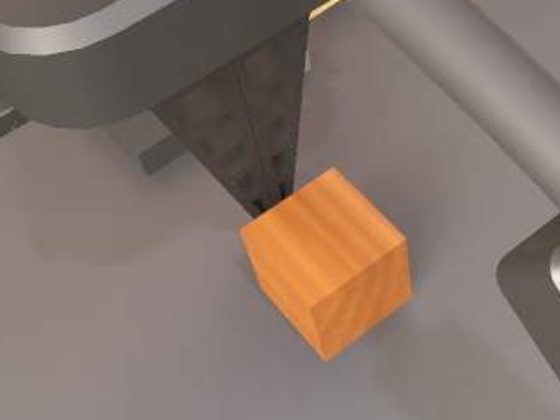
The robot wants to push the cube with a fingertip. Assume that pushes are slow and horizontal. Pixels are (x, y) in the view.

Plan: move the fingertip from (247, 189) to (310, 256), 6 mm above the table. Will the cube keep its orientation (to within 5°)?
Yes.
